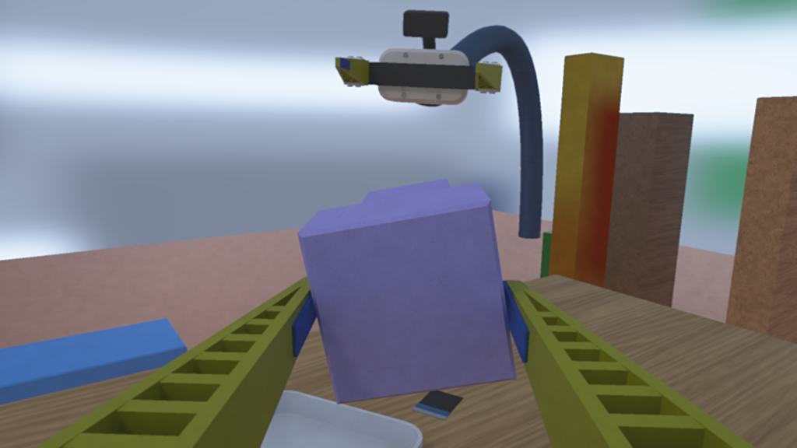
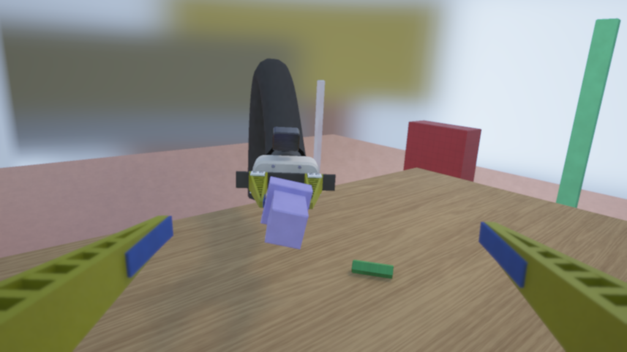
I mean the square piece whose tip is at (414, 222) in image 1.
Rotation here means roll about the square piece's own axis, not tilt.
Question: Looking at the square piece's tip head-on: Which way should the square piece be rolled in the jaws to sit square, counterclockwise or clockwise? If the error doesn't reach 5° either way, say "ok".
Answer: counterclockwise
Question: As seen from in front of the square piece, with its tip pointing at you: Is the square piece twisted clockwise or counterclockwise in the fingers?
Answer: clockwise
